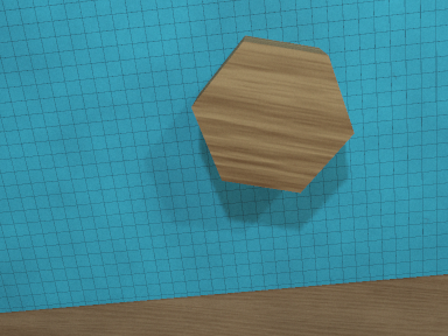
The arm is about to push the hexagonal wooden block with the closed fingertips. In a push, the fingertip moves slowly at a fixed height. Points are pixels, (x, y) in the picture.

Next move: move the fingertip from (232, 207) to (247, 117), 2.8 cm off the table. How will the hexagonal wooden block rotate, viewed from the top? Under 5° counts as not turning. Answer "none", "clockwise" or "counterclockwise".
clockwise

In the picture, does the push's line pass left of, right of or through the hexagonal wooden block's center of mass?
Left of it

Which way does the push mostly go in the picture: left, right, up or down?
up
